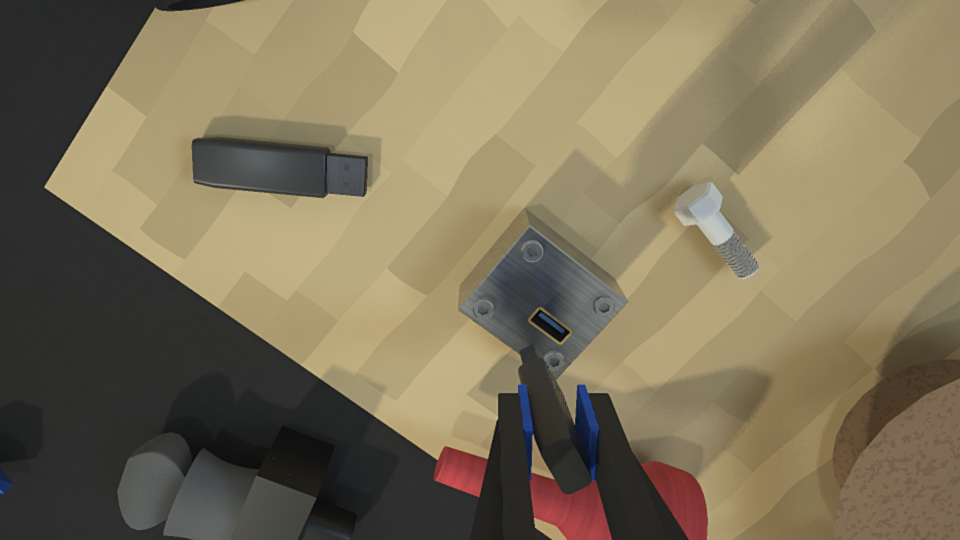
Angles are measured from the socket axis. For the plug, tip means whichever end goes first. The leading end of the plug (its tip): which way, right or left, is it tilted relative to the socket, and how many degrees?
Left, 3°

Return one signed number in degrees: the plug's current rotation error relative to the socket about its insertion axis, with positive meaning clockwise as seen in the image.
24

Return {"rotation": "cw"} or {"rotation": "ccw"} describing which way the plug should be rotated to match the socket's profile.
{"rotation": "ccw"}

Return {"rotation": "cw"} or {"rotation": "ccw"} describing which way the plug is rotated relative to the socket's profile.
{"rotation": "cw"}

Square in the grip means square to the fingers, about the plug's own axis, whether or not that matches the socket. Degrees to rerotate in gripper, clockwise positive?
+28°

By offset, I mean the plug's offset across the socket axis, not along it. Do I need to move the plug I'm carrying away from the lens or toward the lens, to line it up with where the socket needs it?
I need to move it toward the lens.

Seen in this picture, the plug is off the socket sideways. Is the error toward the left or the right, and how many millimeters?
Toward the left, 6.9 mm
